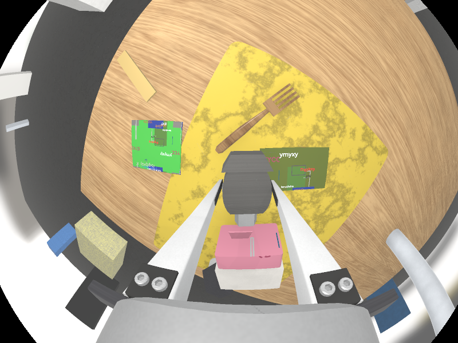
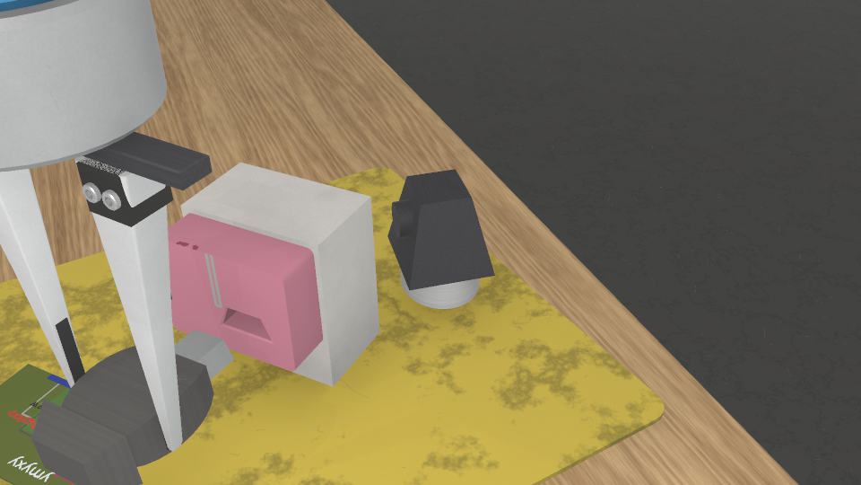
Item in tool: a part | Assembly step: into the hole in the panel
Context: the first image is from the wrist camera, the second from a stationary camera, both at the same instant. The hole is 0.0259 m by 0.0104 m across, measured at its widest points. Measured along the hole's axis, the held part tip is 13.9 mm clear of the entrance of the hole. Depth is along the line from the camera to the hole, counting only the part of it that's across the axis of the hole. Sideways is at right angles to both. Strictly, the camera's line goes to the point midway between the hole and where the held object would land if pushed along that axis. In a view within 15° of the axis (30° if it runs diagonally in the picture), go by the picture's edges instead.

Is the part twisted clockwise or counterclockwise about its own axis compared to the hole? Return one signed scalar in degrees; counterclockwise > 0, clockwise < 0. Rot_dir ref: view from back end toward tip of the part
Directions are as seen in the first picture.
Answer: 5

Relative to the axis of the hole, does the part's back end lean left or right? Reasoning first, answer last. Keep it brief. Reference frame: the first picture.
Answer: Tip at (245, 223)
50 mm back along its center line: (246, 180)
If it were straight, that would be at (243, 180)
The difference has a component of 3.6 px right
At about 1.09 px/mm, that's 3.6 / 1.09 = 3.3 mm
Its back end leans asin(3.3 / 50) = 4° that way, so its tip points left
Final answer: Right

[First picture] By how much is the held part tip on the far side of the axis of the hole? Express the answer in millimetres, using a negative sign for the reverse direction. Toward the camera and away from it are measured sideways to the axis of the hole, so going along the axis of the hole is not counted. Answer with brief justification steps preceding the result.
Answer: The first picture: tip at (245, 223), hole at (240, 234)
The second picture: tip at (211, 342), hole at (244, 323)
Let g be the gap along the axis, d the offset away from the first picture's camera, and s the offset to the right in the first picture
s ≈ 7.0 mm
In the first picture it looks 11.2 mm out along the axis: 0.74 g + 0.67 d - 0.02 s = 11.2
In the second picture it looks -3.8 mm across the axis (down is positive): 0.71 d - 0.7 s = -3.8
Solving: g = 13.9 mm, d = 1.5 mm
Final answer: 1.5
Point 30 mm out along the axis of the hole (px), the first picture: (238, 212)
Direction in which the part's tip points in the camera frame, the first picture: [0.02, 0.93, 0.37]
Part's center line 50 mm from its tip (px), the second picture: (119, 418)
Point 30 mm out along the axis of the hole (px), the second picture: (198, 367)
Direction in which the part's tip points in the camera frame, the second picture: [0.52, -0.49, 0.70]
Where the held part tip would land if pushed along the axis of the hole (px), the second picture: (232, 323)
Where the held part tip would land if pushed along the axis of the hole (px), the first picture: (246, 233)

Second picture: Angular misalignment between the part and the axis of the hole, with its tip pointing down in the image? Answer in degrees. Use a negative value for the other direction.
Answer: 3

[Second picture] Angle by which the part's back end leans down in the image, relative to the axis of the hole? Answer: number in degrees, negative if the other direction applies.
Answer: -3

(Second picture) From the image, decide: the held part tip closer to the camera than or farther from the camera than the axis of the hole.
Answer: Farther
